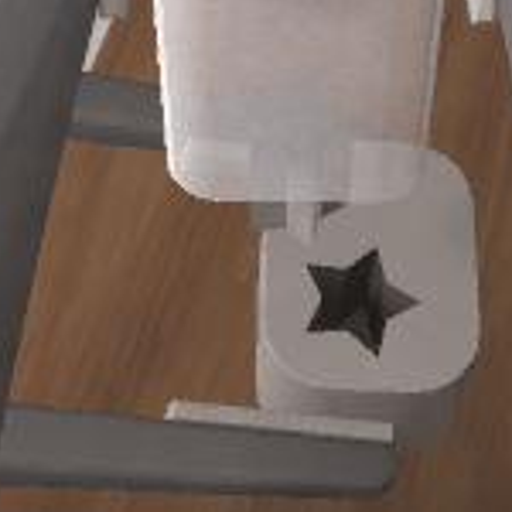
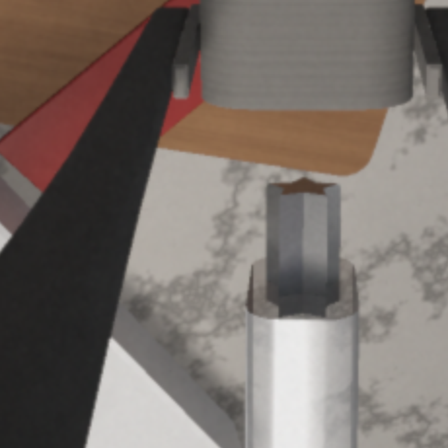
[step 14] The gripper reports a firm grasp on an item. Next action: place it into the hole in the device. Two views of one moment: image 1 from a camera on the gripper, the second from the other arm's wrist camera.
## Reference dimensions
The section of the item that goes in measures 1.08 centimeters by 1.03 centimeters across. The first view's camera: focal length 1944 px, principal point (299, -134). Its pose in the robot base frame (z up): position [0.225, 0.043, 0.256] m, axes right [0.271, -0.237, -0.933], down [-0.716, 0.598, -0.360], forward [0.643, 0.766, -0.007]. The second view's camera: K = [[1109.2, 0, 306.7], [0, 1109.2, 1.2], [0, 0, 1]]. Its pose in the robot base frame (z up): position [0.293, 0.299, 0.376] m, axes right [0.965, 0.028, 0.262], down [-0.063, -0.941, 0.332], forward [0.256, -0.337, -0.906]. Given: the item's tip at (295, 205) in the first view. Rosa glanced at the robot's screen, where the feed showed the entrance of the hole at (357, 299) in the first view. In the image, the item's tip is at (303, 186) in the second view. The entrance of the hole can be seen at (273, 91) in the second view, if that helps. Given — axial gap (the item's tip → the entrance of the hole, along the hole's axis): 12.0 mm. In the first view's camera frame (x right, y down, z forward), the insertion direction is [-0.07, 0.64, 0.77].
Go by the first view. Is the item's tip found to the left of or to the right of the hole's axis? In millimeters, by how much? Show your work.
Tip at (295, 205), hole at (357, 299)
Gap along the axis ≈ 12.0 mm
Pushed straight in, it lands at (288, 260)
Its miss has a component of 75.1 px left
Scale that way ≈ 9.13 px/mm
Offset = 75.1 / 9.13 = 8.2 mm
Answer: 8.2 mm left
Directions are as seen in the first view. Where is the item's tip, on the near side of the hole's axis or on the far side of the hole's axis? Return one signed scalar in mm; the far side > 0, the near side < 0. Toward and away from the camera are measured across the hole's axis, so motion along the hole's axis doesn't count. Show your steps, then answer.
The first view: tip at (295, 205), hole at (357, 299)
The second view: tip at (303, 186), hole at (273, 91)
Let g be the gap along the axis, d the offset away from the first view's camera, and s the offset to the right in the first view
s ≈ -8.2 mm
In the first view it looks 8.2 mm out along the axis: 0.47 g + 0.88 d + 0.04 s = 8.2
In the second view it looks 13.6 mm out along the axis: 0.97 g - 0.03 d - 0.25 s = 13.6
Solving: g = 12.0 mm, d = 3.3 mm
Answer: 3.3
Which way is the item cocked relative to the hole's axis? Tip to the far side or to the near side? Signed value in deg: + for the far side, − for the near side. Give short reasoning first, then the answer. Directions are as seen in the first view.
If it were straight, the item would be seen about 30° from end-on
It's seen about 29° from end-on
Its tail end leans 30 - 29 = 1° to the near side, so its tip points to the far side
Answer: 1
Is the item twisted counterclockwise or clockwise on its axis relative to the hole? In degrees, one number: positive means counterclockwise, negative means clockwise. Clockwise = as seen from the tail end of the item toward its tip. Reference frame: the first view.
0
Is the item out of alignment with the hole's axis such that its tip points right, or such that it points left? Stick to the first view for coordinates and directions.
Right
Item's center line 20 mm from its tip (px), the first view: (297, 102)
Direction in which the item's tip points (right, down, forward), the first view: [-0.01, 0.63, 0.77]
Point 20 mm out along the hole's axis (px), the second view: (274, 220)
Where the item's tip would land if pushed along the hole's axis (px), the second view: (303, 105)
